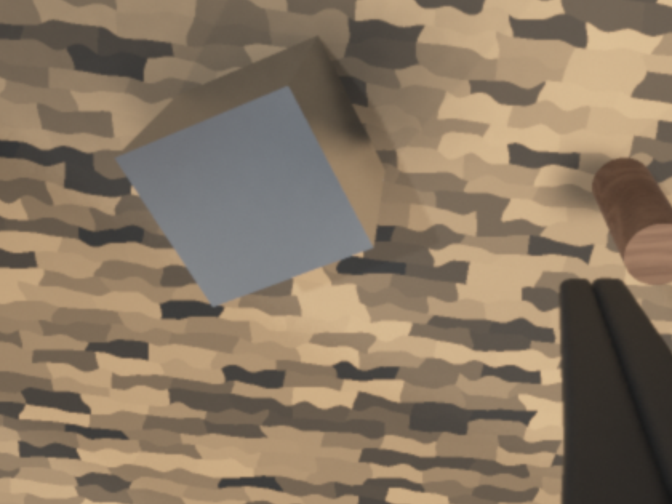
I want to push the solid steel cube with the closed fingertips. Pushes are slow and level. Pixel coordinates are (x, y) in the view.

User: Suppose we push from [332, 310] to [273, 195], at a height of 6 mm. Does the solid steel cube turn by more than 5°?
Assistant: Yes
